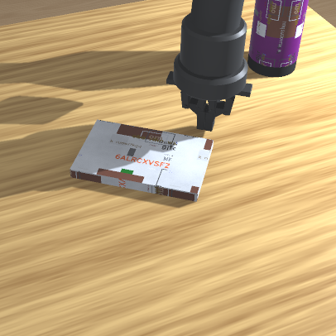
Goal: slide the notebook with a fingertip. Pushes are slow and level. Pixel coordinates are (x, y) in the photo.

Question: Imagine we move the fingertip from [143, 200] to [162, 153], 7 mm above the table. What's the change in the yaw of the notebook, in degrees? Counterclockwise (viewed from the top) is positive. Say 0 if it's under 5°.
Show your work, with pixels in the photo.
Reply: In the photo, it goes mostly up.
The center of mass is at [143, 158].
The push's line passes right of the center of mass.
Pushing up, right of the center of mass, turns it counterclockwise.
Answer: 20
